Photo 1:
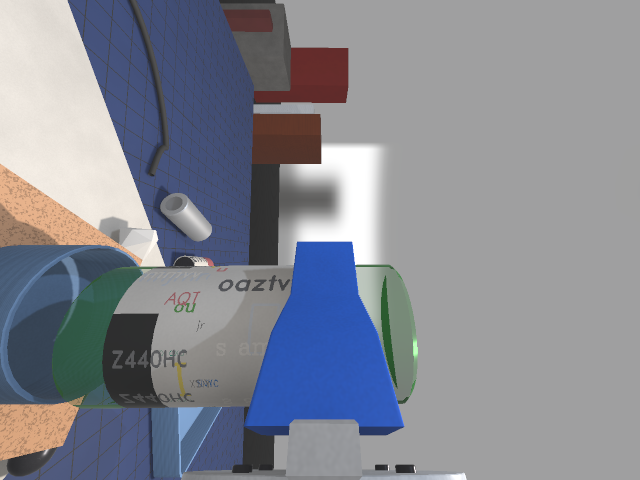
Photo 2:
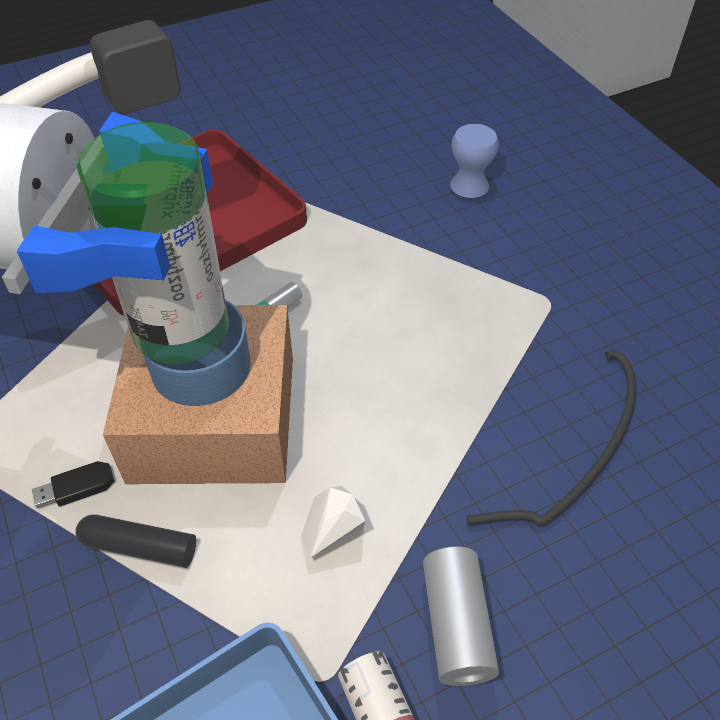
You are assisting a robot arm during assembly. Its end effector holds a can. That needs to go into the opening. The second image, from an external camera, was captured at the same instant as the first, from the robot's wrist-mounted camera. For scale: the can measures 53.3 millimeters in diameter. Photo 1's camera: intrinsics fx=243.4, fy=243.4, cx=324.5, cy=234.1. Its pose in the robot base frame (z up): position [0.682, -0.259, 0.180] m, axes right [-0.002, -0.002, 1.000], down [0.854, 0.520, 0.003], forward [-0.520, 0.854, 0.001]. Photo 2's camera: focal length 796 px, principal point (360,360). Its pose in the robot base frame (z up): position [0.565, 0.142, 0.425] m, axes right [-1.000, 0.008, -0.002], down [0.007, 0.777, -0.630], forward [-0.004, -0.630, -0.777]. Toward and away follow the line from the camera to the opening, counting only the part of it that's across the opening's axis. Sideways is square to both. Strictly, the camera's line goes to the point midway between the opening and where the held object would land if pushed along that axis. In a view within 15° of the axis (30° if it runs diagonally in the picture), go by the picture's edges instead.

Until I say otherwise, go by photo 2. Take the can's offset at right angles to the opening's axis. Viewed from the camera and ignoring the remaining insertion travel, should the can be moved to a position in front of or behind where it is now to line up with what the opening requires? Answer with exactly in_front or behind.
behind
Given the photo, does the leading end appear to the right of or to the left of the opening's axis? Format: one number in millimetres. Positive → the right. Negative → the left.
-5.7
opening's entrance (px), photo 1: (96,316)
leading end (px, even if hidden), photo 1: (117,330)
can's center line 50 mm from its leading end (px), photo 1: (237,329)
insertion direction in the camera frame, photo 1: [-1.00, 0.00, 0.00]
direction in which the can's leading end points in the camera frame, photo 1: [-1.00, 0.01, -0.01]
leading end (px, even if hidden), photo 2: (180,328)
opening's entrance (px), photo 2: (192,331)
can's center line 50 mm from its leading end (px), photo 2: (164,263)
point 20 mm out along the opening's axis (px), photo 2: (186,307)
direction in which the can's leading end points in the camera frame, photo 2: [-0.01, 0.63, 0.78]
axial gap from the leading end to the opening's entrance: 7.4 mm
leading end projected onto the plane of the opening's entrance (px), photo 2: (183,337)
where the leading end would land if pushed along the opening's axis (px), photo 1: (99,330)
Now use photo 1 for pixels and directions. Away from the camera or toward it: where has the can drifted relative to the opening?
Away from it
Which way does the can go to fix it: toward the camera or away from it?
Toward the camera, 3.5 mm.
